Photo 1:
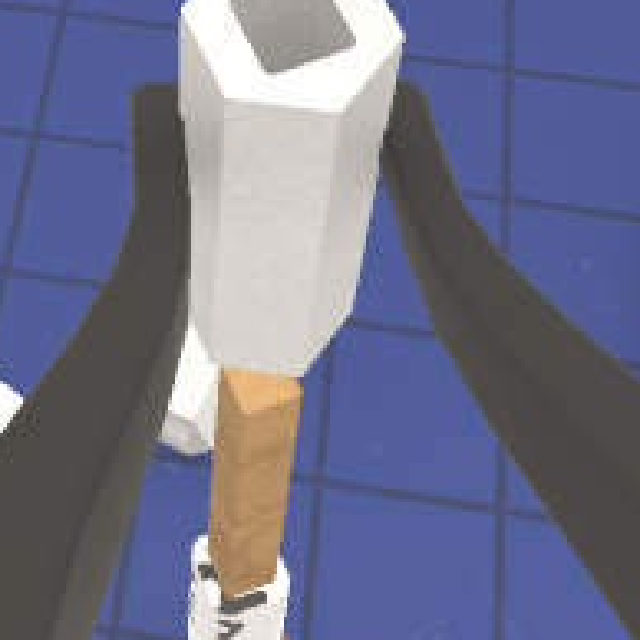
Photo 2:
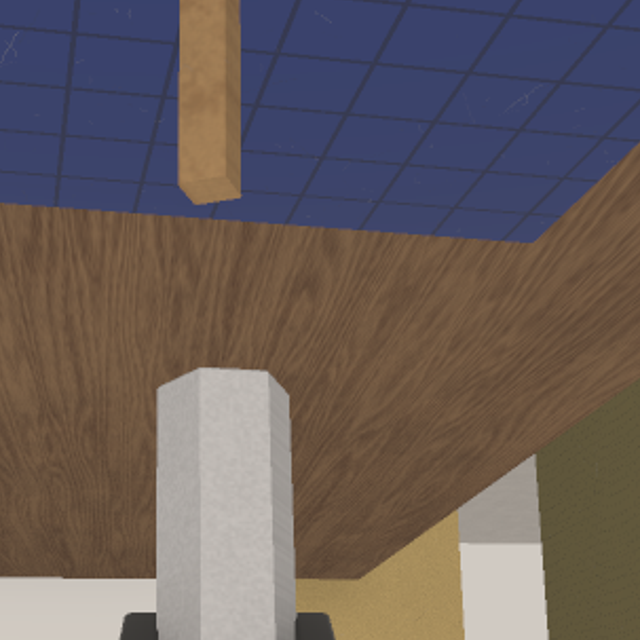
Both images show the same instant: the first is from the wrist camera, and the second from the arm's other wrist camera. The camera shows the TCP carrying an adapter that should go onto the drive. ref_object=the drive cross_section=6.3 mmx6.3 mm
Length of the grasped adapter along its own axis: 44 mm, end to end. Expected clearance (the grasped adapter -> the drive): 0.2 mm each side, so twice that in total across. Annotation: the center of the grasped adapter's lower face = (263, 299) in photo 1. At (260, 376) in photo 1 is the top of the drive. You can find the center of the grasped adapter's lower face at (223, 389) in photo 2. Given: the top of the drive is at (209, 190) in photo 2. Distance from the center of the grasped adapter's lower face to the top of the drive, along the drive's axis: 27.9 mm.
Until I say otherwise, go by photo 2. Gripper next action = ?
Tilt the adapter's back end 4 degrees farther from the camera, pivoting on its leading end. Shift the adapter 1.6 mm left and 6.8 mm farther from the camera. Then slide it straight on.
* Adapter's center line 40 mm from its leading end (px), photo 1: (288, 52)
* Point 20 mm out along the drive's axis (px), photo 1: (271, 274)
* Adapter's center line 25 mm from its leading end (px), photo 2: (226, 609)
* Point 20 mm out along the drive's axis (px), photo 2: (209, 342)
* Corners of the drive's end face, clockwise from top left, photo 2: (176, 183), (225, 175), (242, 197), (195, 205)
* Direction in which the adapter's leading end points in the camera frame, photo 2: [-0.01, -0.94, 0.33]
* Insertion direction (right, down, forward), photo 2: [0.00, -0.97, 0.26]
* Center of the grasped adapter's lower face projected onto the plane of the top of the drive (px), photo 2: (223, 164)
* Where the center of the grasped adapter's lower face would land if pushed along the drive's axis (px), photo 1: (248, 442)
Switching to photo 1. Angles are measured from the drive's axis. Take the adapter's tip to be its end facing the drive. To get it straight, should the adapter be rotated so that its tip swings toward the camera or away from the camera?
Toward the camera
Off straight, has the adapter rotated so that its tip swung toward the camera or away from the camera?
Away from the camera
